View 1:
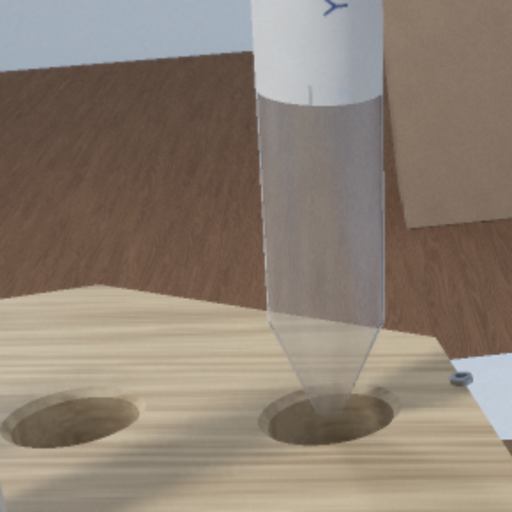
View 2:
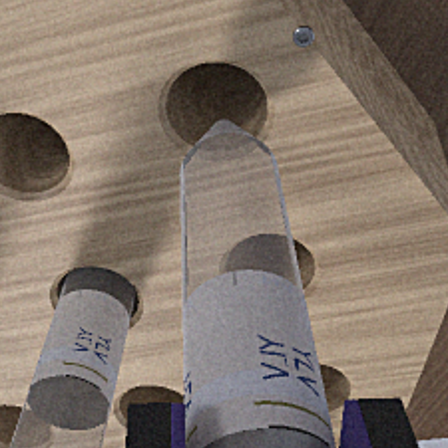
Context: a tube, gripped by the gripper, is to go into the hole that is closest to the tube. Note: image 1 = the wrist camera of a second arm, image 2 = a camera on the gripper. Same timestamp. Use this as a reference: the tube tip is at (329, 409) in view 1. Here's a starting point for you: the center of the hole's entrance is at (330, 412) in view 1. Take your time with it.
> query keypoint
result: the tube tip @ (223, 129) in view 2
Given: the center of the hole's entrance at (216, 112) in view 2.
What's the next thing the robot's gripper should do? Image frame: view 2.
Swing the tube's rear end 7° left, pivoting on its leading end. Shift the tube 2.3 mm left and 2.9 mm toward the camera. Then push it straight in.
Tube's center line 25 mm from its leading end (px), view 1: (325, 286)
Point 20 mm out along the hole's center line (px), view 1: (316, 315)
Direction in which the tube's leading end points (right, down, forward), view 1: [-0.06, 0.88, 0.47]
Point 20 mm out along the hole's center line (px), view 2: (209, 159)
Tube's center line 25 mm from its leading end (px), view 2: (230, 192)
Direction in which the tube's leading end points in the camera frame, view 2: [-0.01, -0.60, 0.80]
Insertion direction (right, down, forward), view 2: [0.11, -0.60, 0.79]
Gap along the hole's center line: 2.4 mm
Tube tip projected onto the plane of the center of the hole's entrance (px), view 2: (224, 124)
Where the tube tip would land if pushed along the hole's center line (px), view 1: (330, 420)
